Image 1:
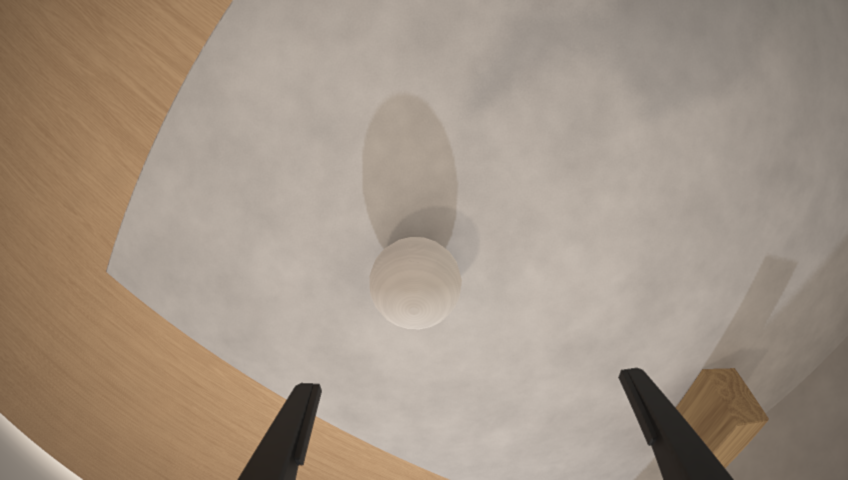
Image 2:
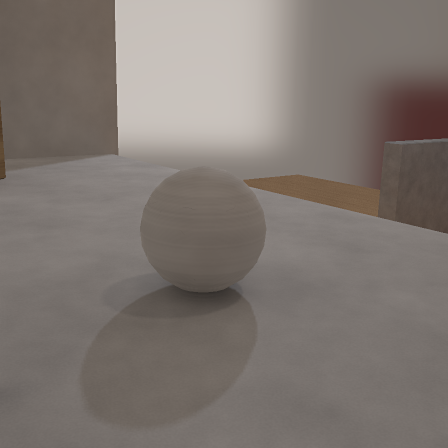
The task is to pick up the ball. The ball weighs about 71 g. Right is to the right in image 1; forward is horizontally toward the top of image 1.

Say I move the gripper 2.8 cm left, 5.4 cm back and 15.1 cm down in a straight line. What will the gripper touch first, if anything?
Nothing
